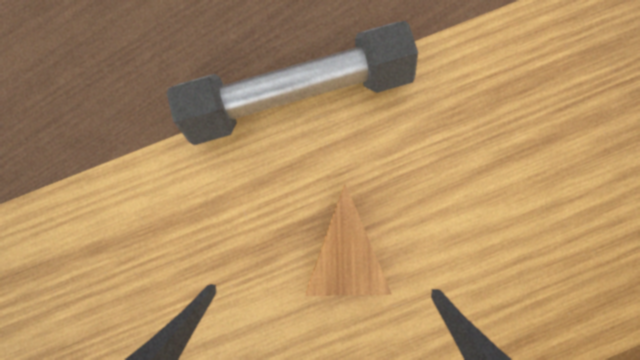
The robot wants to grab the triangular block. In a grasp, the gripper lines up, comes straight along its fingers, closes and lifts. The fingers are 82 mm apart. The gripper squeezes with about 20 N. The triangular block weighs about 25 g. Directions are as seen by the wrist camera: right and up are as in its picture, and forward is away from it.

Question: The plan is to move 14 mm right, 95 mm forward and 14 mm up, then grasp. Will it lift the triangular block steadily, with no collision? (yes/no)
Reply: yes

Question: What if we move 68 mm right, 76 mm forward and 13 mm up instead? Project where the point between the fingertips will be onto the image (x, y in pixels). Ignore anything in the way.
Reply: (430, 227)

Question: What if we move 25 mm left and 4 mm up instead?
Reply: (258, 280)

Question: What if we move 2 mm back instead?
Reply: (323, 292)
